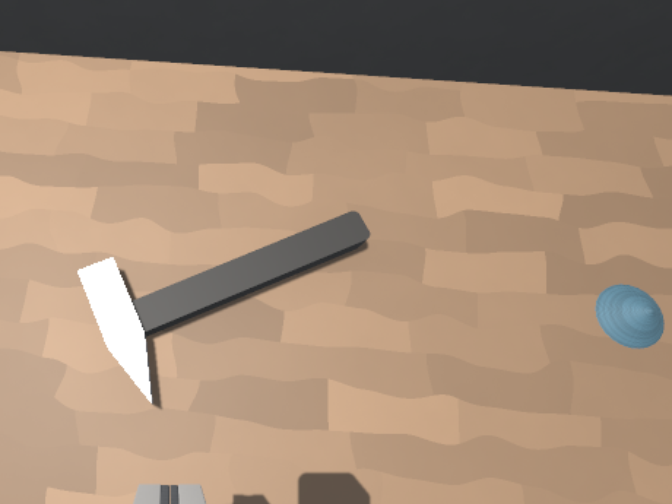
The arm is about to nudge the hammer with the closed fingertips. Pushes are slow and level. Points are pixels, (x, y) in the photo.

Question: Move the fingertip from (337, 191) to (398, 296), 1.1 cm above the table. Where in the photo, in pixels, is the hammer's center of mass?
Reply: (132, 316)

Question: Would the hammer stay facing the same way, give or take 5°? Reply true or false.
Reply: false
